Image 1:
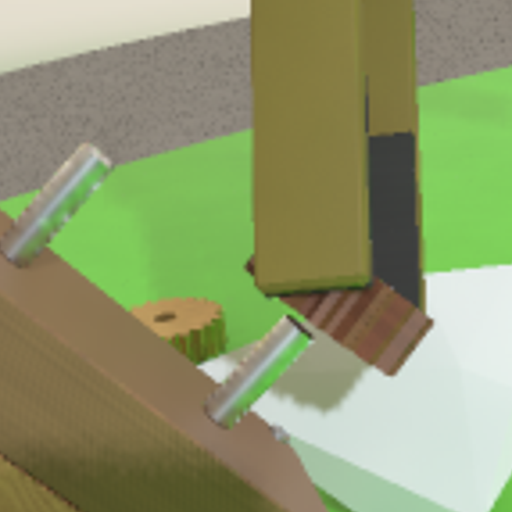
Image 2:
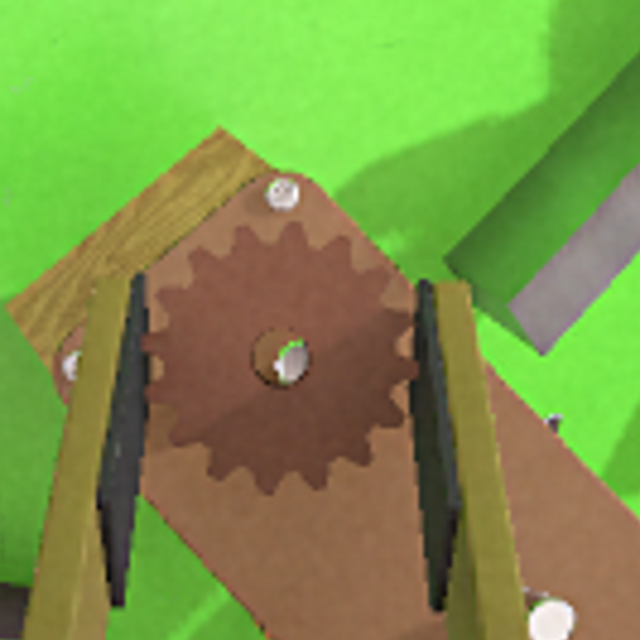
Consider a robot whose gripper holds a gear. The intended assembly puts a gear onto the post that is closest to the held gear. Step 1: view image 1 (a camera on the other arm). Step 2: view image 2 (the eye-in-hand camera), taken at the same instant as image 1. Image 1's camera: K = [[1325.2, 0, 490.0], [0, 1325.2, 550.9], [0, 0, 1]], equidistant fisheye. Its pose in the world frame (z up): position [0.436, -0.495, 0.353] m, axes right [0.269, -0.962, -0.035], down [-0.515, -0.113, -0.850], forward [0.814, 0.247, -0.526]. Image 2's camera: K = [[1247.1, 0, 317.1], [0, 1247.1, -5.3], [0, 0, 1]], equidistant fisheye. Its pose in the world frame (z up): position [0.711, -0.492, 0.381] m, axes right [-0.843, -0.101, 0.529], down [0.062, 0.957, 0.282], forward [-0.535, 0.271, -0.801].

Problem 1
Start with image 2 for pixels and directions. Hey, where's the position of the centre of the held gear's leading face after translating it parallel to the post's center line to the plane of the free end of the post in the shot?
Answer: (280, 358)
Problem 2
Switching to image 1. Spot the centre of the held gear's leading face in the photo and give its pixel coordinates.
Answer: (318, 322)
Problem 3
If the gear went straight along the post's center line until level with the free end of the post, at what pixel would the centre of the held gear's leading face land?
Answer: (309, 331)
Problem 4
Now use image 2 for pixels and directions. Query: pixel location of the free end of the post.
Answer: (303, 365)
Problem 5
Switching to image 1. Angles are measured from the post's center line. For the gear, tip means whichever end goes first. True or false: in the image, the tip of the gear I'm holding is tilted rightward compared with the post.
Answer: True
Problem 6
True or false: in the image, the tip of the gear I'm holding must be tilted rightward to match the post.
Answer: False
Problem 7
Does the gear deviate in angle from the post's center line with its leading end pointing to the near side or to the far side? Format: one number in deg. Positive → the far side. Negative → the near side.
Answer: -2
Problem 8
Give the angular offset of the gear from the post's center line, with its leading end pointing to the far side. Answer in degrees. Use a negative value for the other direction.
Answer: -2
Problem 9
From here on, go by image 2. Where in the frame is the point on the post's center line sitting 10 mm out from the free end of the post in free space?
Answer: (304, 357)
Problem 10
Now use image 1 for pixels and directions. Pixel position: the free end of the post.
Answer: (301, 325)
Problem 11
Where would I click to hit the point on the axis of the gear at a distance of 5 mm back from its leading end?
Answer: (335, 299)
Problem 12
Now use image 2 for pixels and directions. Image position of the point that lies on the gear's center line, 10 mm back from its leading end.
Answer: (280, 357)
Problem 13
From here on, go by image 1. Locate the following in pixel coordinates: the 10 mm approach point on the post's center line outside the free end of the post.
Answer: (340, 283)
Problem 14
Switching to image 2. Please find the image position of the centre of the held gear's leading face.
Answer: (280, 356)
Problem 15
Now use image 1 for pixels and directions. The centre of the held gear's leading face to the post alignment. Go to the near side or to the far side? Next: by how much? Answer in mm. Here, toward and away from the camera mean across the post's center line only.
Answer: 3 mm to the near side
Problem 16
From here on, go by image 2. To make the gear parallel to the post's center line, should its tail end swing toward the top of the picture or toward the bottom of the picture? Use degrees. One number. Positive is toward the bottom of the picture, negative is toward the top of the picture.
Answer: -7
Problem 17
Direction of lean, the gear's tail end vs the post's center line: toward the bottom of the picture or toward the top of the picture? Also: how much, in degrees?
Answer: 7° down
